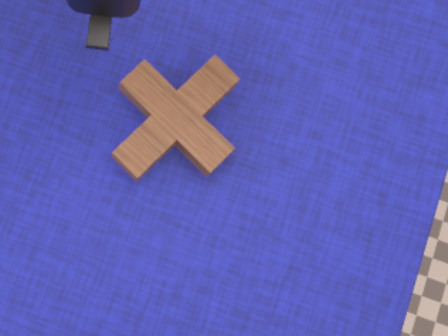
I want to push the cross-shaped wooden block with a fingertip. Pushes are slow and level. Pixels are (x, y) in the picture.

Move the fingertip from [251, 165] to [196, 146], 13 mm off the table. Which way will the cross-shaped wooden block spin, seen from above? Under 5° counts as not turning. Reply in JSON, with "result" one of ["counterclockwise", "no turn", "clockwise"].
{"result": "clockwise"}
